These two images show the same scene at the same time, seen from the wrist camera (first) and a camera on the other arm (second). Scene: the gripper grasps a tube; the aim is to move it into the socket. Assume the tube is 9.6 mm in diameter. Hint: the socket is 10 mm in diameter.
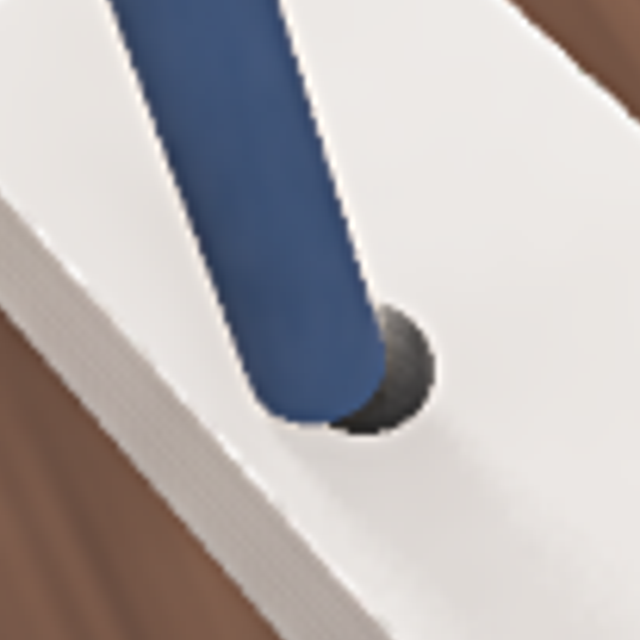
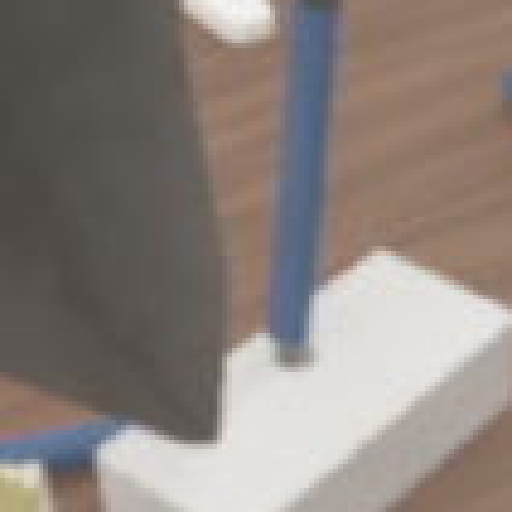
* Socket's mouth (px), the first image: (362, 366)
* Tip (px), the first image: (315, 362)
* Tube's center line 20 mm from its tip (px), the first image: (256, 185)
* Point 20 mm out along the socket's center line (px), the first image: (363, 227)
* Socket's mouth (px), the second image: (296, 355)
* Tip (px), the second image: (287, 335)
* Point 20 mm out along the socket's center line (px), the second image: (291, 279)
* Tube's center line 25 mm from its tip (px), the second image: (296, 227)
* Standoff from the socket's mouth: 0.0031 m
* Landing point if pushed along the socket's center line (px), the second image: (288, 347)
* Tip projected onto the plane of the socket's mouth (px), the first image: (316, 382)
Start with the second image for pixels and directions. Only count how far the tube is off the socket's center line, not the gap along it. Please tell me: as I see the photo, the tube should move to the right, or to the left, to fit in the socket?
To the right
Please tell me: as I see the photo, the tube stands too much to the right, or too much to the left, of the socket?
Too much to the left
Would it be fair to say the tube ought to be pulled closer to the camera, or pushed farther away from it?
pulled
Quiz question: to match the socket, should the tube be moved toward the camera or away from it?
Toward it
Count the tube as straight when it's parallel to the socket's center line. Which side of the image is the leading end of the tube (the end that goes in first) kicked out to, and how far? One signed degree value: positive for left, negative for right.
7°
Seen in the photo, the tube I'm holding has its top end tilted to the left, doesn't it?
No
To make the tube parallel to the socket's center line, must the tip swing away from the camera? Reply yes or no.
Yes
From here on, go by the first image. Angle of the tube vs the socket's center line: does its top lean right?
No
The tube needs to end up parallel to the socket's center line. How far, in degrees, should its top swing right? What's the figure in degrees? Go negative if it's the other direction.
10
